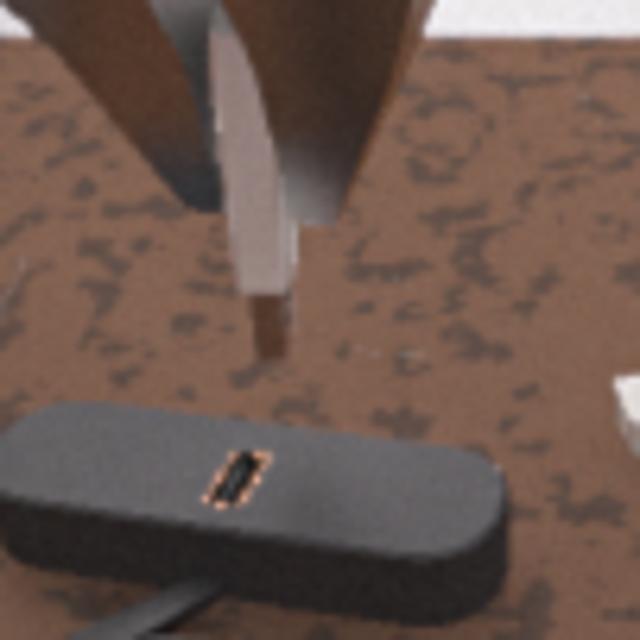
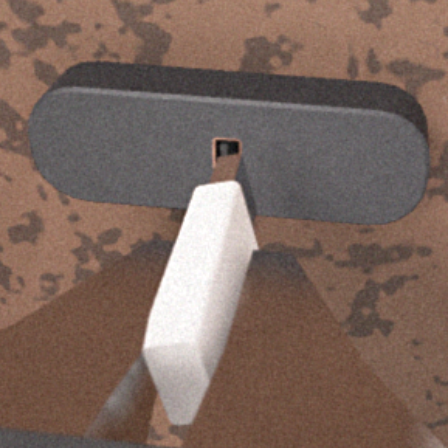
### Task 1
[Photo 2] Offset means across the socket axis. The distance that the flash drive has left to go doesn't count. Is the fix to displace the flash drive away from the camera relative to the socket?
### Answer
Yes

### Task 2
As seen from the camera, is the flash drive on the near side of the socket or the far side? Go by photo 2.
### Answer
near

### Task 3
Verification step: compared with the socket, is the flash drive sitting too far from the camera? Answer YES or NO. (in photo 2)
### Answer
NO

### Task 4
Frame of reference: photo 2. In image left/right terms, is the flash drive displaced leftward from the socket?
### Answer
No

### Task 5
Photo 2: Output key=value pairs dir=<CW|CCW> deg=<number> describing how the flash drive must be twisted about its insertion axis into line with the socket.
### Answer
dir=CW deg=14

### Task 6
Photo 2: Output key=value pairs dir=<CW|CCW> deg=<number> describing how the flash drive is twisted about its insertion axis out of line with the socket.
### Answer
dir=CCW deg=14

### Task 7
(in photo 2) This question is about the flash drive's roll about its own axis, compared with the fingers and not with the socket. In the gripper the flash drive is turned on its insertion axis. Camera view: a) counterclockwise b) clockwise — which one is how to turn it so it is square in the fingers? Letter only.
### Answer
b

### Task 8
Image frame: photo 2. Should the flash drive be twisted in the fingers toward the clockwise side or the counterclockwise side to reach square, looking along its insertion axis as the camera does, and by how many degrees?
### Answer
the clockwise side, 16 degrees

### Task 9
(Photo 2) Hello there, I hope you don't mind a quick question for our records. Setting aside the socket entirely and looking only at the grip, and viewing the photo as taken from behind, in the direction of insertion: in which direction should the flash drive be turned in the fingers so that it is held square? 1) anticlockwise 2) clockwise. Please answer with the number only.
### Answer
2
